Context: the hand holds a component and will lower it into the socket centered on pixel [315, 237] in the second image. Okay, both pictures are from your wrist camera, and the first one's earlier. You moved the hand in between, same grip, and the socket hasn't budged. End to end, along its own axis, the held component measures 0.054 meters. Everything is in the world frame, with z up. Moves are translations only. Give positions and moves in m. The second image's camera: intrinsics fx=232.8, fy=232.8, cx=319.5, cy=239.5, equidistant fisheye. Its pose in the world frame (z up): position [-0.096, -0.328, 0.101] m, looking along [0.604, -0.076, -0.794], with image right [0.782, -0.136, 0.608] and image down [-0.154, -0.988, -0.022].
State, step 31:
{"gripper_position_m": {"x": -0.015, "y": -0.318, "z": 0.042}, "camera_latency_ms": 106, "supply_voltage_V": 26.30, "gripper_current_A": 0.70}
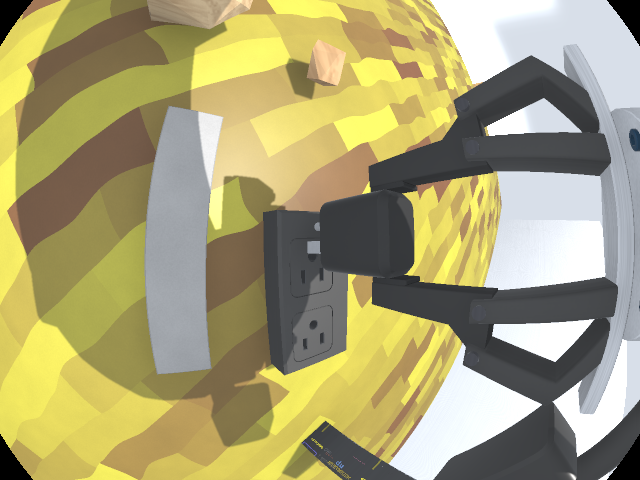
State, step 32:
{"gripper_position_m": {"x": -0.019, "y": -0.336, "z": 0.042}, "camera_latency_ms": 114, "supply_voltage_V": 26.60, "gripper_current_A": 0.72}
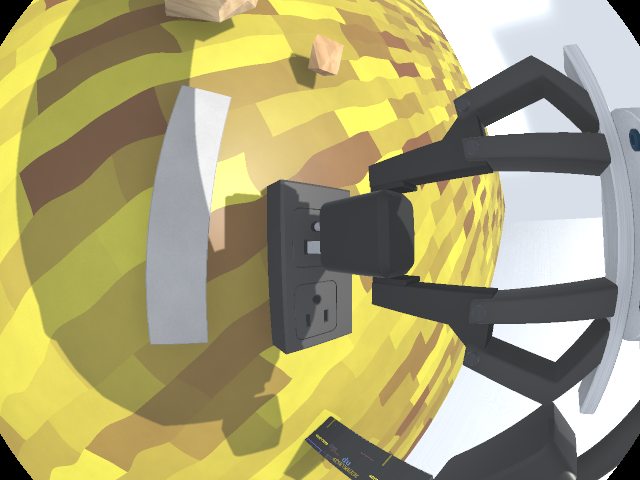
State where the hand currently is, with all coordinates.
{"x": -0.019, "y": -0.336, "z": 0.042}

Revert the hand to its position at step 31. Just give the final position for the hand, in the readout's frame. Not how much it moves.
{"x": -0.015, "y": -0.318, "z": 0.042}

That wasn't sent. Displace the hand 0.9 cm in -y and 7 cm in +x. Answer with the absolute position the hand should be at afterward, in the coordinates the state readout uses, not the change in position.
{"x": 0.051, "y": -0.345, "z": 0.042}
